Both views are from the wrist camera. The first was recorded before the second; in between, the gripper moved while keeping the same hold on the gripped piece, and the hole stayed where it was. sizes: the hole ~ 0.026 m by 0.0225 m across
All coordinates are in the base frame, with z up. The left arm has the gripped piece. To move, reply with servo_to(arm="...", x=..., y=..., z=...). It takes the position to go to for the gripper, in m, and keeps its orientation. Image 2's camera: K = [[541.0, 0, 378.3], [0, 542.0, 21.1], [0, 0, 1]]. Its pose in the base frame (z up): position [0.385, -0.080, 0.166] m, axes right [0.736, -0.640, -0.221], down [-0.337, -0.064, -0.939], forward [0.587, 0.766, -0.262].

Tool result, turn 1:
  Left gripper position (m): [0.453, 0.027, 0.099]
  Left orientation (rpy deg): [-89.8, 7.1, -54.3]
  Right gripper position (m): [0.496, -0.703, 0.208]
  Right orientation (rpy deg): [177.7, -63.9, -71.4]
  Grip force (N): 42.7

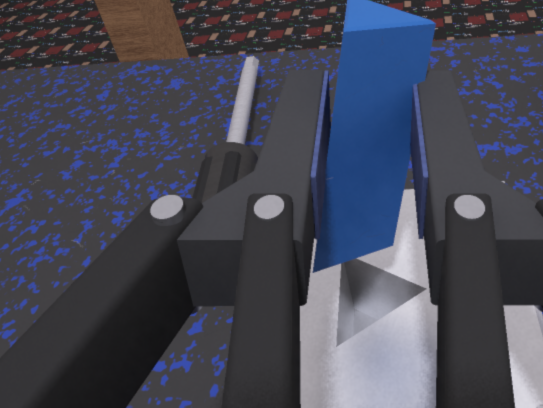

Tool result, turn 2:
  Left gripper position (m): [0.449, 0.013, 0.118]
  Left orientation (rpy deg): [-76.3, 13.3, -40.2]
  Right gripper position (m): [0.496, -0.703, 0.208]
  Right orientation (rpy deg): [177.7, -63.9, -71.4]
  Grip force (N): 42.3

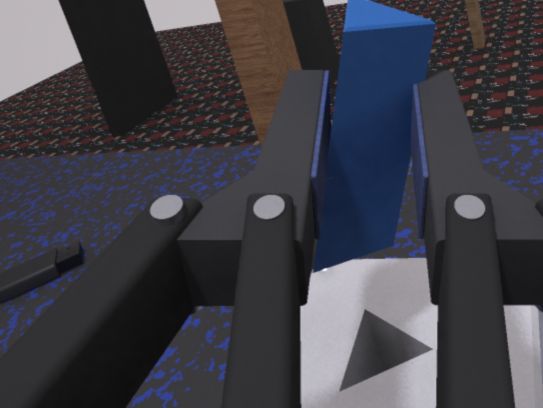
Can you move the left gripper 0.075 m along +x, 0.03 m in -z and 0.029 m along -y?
servo_to(arm="left", x=0.524, y=-0.016, z=0.088)
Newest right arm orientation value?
[177.7, -63.9, -71.4]
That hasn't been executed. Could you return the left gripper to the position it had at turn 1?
servo_to(arm="left", x=0.453, y=0.027, z=0.099)
